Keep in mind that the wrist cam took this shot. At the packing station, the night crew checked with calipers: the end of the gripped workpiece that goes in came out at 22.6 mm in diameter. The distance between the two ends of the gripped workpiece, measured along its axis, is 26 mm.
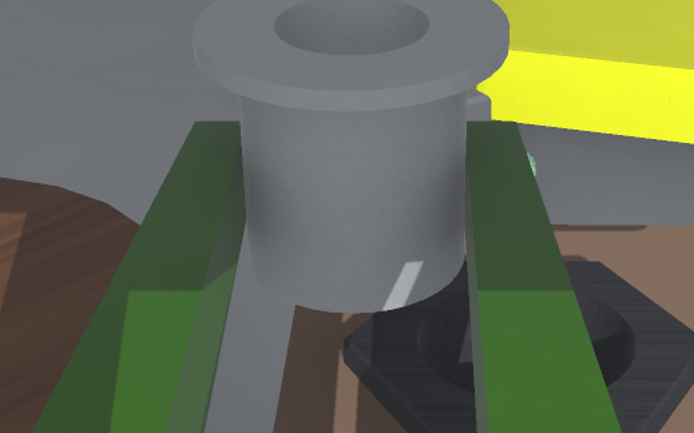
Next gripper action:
Tilt the gripped workpiece's top 2° away from the camera, pivoting on its bottom. Shift the gripped workpiece 17.9 mm right and 3.5 mm toward the camera. Then push it straight in.
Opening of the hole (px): [526, 338]
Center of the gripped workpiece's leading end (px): [357, 252]
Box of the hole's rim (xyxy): [417, 282, 636, 402]
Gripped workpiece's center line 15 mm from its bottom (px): [354, 125]
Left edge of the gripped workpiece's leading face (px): [250, 251]
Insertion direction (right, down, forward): [0.00, 0.90, 0.43]
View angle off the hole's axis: 57°
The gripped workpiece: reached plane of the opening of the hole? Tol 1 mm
No
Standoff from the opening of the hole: 8.1 mm
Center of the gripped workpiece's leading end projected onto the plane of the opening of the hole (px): [358, 318]
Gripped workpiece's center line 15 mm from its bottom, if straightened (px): [354, 122]
